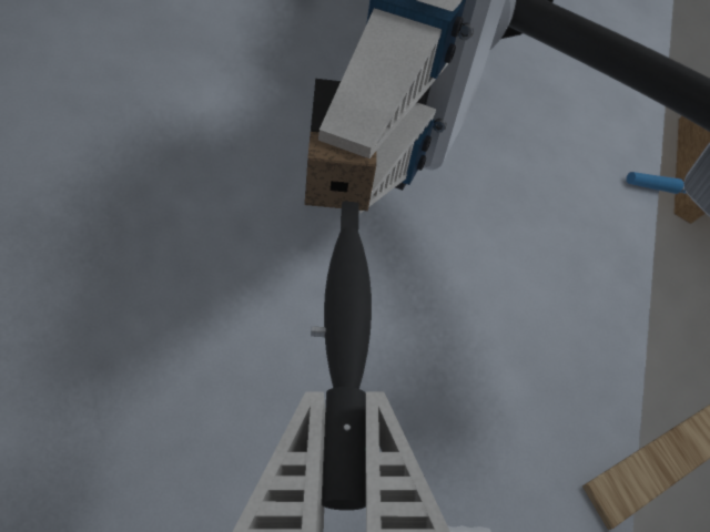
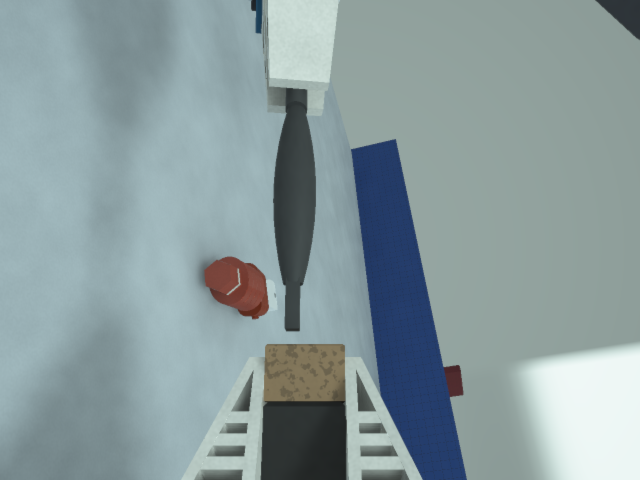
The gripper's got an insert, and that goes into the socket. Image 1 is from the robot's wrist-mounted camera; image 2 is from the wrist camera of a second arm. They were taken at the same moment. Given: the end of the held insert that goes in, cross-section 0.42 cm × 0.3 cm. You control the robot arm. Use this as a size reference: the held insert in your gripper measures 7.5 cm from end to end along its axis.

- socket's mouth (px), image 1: x=339, y=186
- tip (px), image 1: x=349, y=205
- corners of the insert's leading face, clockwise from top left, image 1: x=342, y=200, x=358, y=202, x=357, y=210, x=341, y=209
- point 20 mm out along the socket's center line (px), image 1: x=337, y=243
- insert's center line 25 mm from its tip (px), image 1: x=348, y=280
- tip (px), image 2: x=292, y=330
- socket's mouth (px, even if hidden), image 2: x=306, y=349
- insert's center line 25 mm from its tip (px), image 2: x=294, y=220
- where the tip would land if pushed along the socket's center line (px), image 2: x=291, y=347
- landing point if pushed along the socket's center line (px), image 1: x=350, y=196
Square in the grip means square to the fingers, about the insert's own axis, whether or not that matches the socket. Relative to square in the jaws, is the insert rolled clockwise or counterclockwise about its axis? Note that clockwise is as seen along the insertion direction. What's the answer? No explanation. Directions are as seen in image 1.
clockwise
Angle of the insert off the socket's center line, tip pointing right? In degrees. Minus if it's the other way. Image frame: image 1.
0
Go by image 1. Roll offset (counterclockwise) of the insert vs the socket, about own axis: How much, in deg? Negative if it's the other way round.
0
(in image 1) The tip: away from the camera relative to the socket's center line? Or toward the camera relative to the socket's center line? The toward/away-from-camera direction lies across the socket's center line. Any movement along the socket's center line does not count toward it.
away
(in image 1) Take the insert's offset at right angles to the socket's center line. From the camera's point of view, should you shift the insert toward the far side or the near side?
The near side
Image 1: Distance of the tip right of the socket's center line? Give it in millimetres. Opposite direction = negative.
2.9
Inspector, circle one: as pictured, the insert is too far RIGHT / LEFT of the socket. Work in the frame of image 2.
Left
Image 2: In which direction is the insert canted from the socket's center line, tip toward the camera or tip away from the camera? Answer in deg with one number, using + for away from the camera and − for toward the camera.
0
